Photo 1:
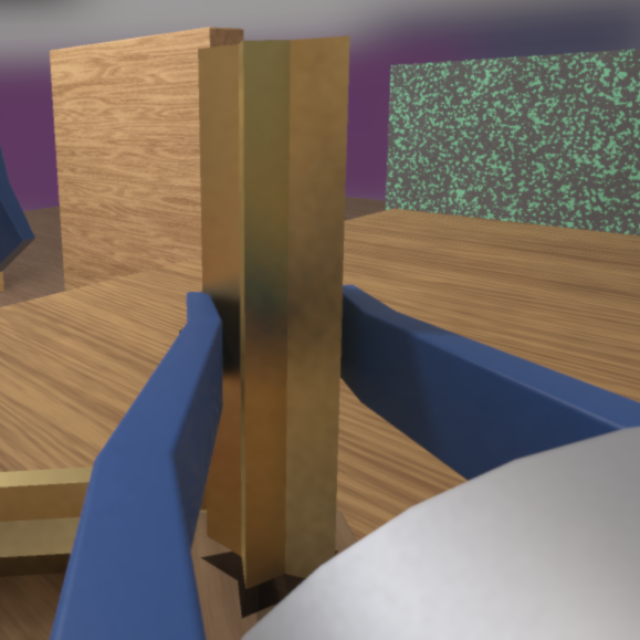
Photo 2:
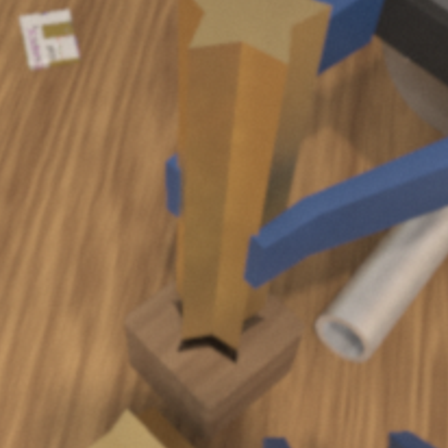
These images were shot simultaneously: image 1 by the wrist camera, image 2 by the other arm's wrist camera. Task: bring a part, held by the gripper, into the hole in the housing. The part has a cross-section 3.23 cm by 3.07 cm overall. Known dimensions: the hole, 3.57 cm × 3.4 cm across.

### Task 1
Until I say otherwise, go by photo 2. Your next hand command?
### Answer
It's lined up and straight, so slide it straight in.
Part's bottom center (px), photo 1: [275, 546]
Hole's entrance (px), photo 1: [274, 569]
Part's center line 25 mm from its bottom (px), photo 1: [276, 454]
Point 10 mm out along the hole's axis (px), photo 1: [274, 534]
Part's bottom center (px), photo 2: [217, 311]
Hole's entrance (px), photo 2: [214, 322]
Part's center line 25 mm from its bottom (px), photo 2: [221, 271]
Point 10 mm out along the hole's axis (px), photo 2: [216, 308]
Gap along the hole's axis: 7.0 mm
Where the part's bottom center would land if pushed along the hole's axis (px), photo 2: [216, 321]
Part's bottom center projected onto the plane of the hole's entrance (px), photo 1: [275, 571]
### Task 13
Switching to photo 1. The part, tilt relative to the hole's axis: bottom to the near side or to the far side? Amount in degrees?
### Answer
0.0°
